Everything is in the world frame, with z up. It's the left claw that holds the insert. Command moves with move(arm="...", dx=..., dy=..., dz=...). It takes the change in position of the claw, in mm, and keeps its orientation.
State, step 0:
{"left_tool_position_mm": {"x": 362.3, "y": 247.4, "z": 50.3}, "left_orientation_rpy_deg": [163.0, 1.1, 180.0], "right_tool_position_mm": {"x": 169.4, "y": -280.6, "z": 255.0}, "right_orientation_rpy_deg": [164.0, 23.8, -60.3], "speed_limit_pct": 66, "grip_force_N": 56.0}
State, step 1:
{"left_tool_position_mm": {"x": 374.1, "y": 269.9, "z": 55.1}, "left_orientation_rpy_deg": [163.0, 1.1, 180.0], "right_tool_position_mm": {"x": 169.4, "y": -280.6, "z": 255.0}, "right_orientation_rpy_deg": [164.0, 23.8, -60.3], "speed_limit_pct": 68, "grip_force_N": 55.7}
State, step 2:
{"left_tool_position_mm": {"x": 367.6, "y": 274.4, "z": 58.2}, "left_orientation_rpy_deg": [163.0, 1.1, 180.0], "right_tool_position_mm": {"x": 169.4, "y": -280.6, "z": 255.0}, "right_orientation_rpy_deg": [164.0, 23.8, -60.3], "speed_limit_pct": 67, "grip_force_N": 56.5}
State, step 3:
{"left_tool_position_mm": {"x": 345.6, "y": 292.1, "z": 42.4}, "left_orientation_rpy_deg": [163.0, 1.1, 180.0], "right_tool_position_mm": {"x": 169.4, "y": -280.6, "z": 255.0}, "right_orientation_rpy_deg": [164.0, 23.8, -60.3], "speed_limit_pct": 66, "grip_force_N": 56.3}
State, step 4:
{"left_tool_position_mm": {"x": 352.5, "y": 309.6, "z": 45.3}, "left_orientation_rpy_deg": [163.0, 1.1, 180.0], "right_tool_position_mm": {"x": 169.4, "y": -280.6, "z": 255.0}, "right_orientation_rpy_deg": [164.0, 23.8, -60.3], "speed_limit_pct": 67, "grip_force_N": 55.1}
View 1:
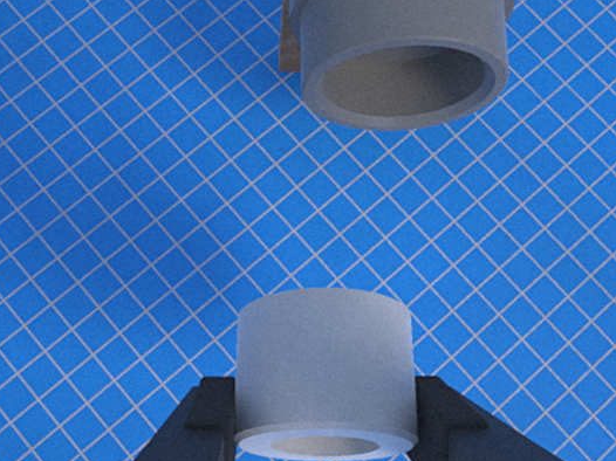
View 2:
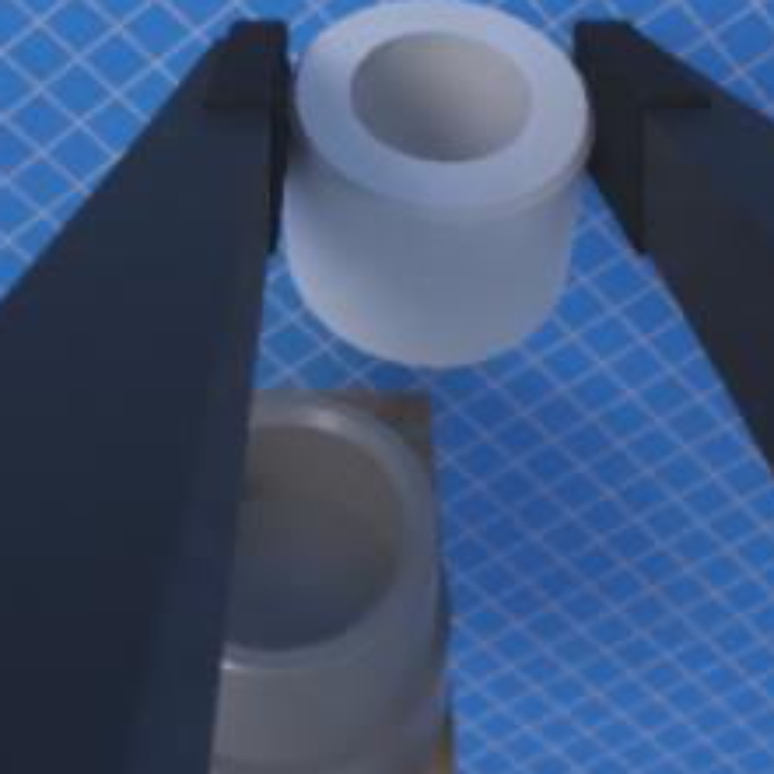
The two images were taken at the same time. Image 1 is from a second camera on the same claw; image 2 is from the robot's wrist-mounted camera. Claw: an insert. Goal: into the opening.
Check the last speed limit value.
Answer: 67%
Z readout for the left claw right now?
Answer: 45.3
